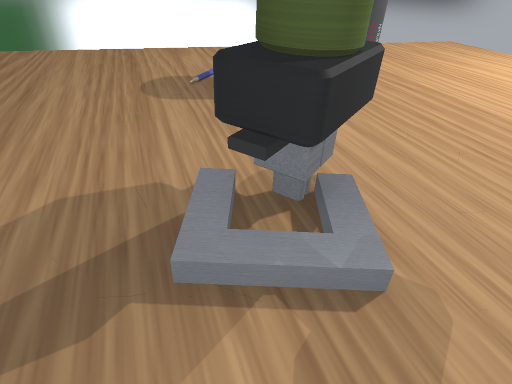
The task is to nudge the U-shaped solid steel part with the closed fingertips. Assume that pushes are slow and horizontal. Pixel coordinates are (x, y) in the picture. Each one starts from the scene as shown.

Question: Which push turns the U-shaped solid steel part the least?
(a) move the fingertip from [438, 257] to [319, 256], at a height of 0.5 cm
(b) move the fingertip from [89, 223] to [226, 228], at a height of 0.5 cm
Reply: (b)
